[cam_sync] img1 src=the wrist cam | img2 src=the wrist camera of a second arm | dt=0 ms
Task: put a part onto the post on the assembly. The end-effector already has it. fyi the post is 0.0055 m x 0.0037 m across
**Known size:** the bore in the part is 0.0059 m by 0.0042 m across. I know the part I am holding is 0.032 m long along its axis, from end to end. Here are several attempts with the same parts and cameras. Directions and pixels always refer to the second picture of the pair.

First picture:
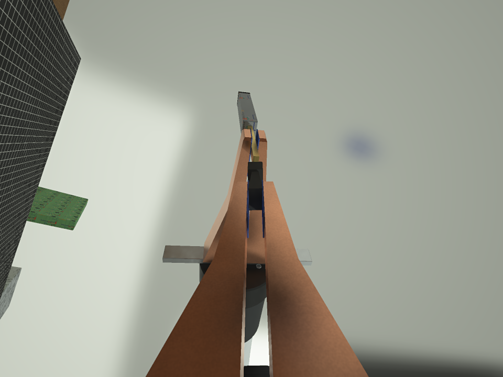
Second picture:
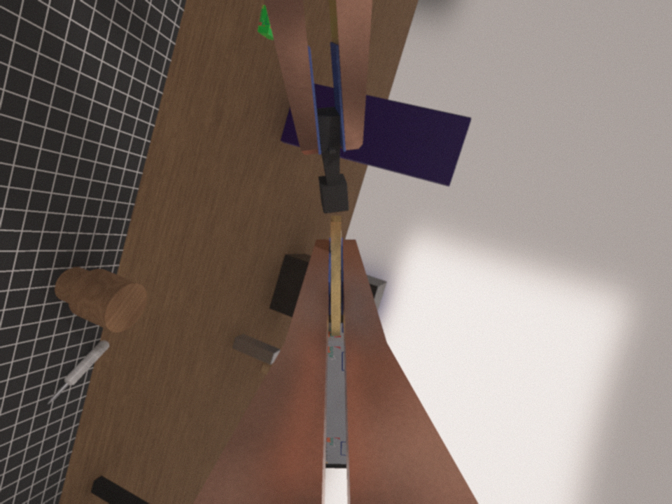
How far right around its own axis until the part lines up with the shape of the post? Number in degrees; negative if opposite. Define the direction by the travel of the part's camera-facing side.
-8
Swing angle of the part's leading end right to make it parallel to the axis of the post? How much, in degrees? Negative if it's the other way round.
-5
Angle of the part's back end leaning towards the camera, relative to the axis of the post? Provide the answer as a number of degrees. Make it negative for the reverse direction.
2
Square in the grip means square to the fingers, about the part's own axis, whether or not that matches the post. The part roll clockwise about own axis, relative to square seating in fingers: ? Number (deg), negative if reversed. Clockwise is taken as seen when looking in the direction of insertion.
0
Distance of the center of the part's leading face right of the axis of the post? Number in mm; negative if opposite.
-0.5
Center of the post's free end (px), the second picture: (336, 218)
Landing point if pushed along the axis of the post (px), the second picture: (334, 222)
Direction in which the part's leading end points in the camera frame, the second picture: [0.08, 0.85, 0.52]

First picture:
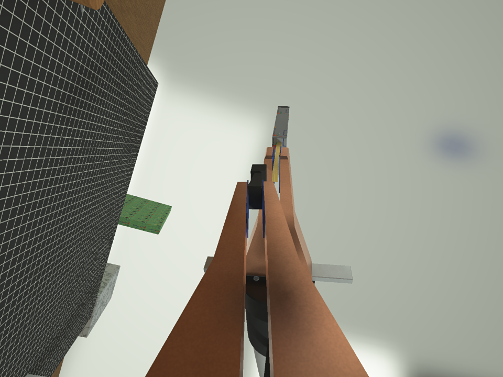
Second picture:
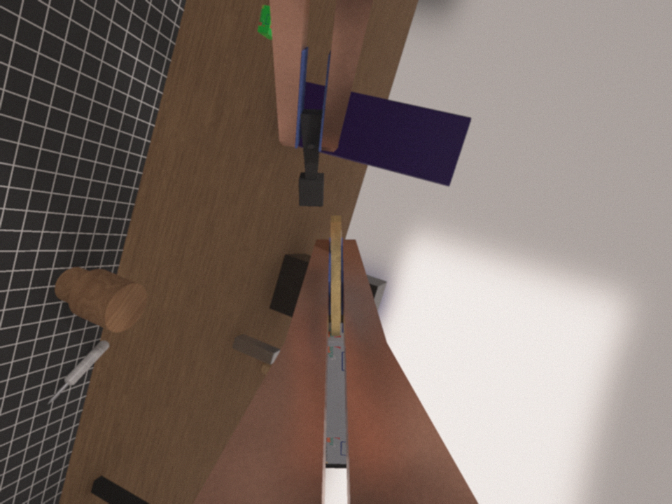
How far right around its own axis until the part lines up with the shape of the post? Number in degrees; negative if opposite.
-2
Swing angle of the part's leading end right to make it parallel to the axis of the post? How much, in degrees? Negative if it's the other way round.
2
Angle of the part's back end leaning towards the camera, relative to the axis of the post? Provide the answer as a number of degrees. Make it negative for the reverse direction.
-3
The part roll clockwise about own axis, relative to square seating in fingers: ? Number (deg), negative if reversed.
-1
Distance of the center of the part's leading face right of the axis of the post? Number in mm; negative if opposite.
-9.0
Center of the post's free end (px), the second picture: (336, 218)
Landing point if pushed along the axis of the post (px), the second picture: (311, 211)
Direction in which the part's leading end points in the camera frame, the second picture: [-0.03, 0.89, 0.45]

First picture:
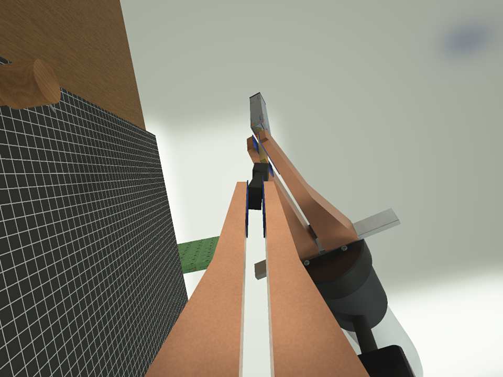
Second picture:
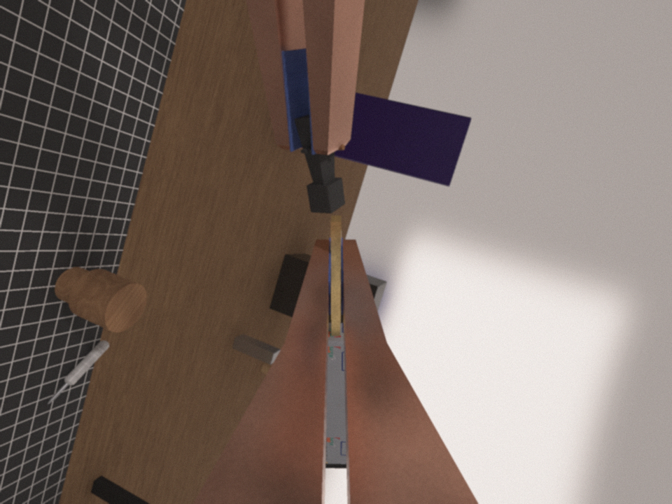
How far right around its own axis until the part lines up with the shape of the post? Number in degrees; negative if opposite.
27
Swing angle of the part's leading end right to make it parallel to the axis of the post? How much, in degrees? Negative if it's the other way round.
-8
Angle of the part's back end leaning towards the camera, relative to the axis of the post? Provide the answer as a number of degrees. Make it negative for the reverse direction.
-5
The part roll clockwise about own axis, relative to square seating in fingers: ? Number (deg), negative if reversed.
0
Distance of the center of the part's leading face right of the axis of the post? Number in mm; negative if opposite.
-2.8
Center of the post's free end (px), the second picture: (336, 218)
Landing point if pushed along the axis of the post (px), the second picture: (328, 220)
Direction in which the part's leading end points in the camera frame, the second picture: [0.13, 0.90, 0.41]

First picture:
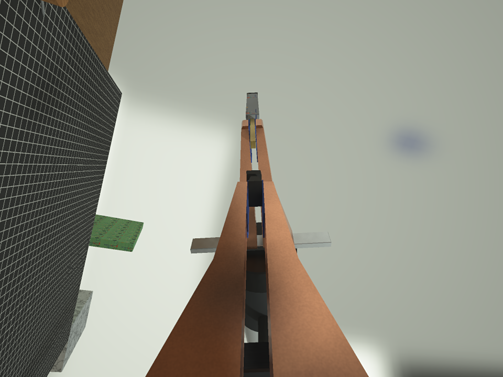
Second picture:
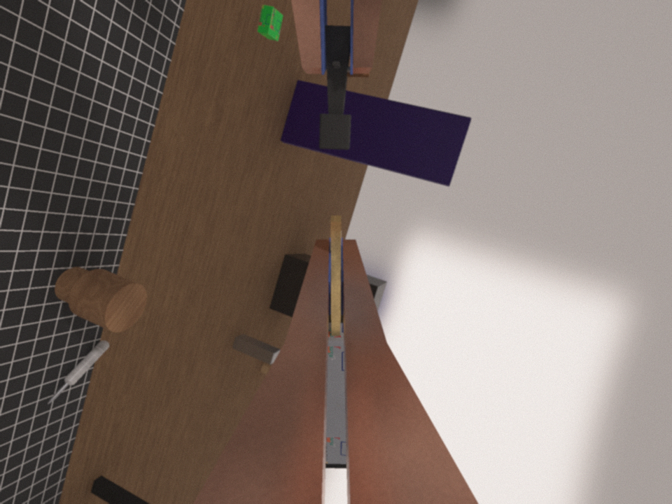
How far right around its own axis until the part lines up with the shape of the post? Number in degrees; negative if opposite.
2
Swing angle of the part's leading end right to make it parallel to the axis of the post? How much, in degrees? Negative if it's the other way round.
2
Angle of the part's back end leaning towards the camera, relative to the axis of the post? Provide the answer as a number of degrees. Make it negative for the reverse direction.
-13
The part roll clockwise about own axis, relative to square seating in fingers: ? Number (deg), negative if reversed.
0
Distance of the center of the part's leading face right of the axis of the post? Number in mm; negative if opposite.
-0.5
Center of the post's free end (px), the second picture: (336, 218)
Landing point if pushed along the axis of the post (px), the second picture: (334, 232)
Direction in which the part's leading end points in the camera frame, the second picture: [-0.04, 0.96, 0.29]
